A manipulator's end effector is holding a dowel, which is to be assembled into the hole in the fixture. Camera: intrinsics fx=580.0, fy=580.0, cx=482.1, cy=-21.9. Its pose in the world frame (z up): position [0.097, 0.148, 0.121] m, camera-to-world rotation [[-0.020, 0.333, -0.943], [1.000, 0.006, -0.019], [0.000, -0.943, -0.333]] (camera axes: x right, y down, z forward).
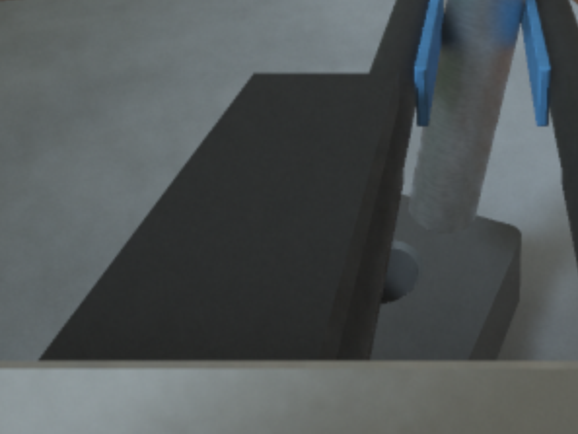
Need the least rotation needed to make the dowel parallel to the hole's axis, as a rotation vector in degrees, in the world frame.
[11, 1, 0]

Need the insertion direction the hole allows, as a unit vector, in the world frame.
[0.00, 0.00, -1.00]

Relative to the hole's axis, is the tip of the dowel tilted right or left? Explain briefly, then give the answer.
Tip at [440, 215]
30 mm back along its center line: [468, 83]
If it were straight, that would be at [436, 81]
The difference has a component of 31.9 px right
At about 5.5 px/mm, that's 31.9 / 5.5 = 5.8 mm
Its rear end leans asin(5.8 / 30) = 11° that way, so its tip points left
Final answer: left

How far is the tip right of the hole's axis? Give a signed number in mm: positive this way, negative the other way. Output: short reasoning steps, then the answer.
Tip at [440, 215], hole at [383, 270]
Gap along the axis ≈ 19.4 mm
Pushed straight in, it lands at [442, 290]
Its miss has a component of 58.7 px right
Scale that way ≈ 4.75 px/mm
Offset = 58.7 / 4.75 = 12.4 mm
Final answer: 12.4

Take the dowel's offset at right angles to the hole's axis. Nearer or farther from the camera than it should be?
nearer

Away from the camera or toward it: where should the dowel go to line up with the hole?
Away from it

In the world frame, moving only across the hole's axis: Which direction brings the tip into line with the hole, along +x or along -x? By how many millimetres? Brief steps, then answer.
Move right ≈ -12.4 mm, along [-0.18, 0.98, 0.00]
Move farther from the camera ≈ 7.2 mm, along [-0.98, -0.18, 0.00]
x: -12.4 × -0.18 + 7.2 × -0.98 = -4.8 mm
Final answer: -x, 4.8 mm

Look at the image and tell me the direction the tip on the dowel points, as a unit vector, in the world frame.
[0.02, -0.19, -0.98]
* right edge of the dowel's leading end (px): [464, 216]
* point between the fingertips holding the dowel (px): [482, 2]
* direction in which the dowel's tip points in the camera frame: [-0.19, 0.93, 0.31]
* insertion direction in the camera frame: [0.00, 0.94, 0.33]
